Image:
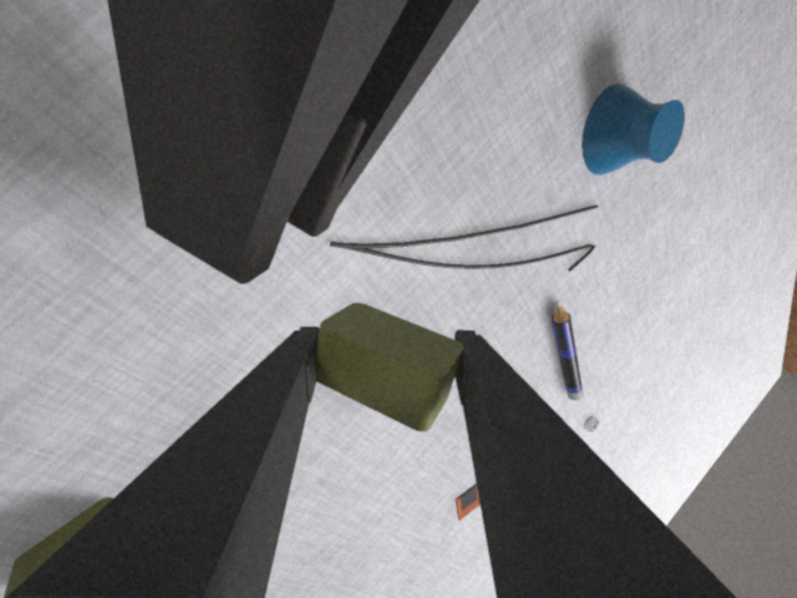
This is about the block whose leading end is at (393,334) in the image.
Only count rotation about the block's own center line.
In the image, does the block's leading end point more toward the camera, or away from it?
Toward
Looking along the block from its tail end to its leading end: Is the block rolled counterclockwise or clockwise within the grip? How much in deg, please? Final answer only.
Counterclockwise, 26°
